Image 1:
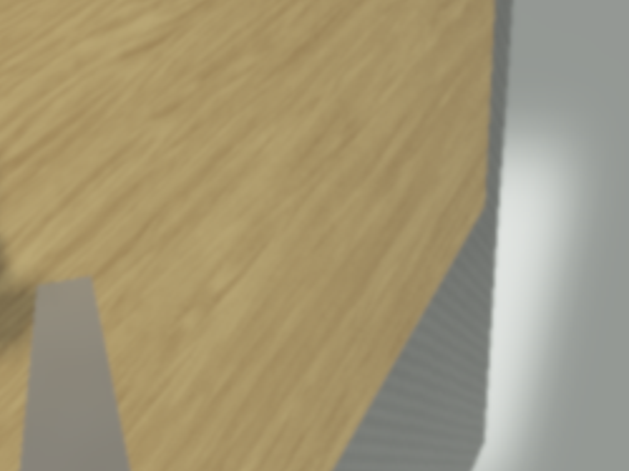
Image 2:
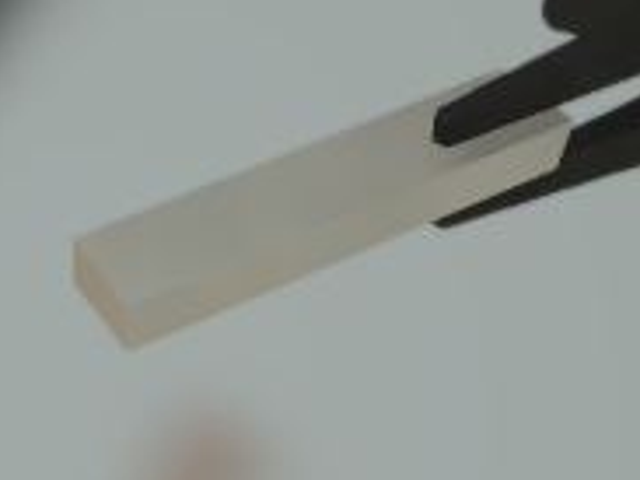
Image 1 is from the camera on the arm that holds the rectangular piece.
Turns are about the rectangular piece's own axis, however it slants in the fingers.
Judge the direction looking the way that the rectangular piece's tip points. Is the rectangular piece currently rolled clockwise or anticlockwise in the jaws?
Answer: anticlockwise
